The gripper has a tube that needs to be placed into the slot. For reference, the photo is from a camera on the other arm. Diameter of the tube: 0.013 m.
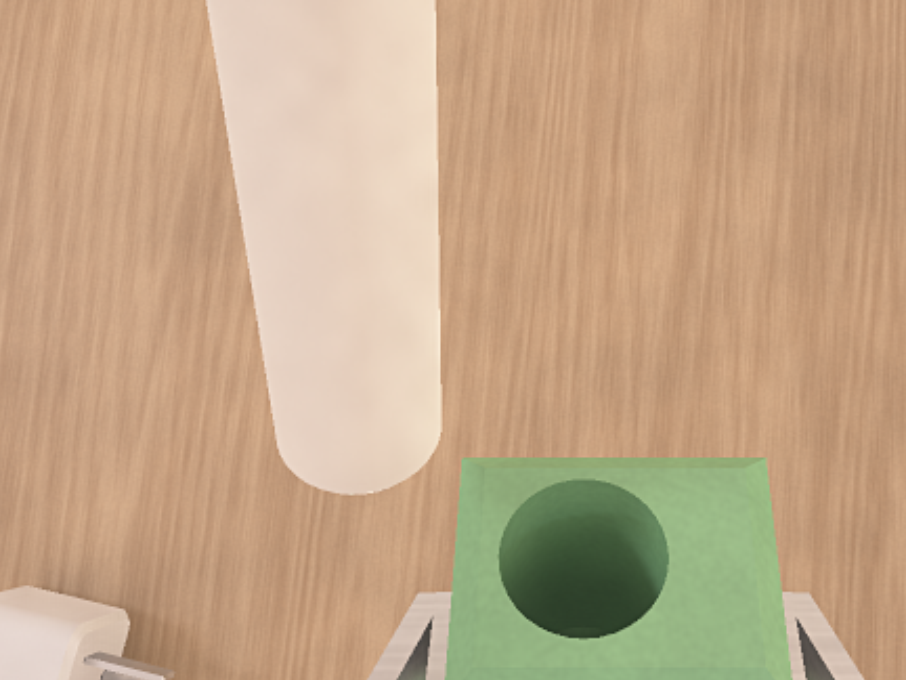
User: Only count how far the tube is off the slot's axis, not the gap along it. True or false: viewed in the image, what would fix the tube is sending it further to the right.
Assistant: True
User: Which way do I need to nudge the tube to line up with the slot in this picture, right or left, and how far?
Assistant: Right, 16.6 mm
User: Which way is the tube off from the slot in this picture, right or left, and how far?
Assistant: Left, 16.6 mm
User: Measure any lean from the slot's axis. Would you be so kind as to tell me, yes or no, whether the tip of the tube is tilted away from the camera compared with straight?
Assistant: No
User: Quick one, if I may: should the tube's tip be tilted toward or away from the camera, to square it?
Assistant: Away
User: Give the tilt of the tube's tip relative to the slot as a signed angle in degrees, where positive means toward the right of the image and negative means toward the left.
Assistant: -5°
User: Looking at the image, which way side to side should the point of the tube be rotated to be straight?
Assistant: Right
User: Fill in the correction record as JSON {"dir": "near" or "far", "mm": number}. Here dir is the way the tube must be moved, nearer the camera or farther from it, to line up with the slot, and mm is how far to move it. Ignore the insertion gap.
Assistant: {"dir": "near", "mm": 8.4}
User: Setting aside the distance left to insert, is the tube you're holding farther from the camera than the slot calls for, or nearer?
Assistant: Farther
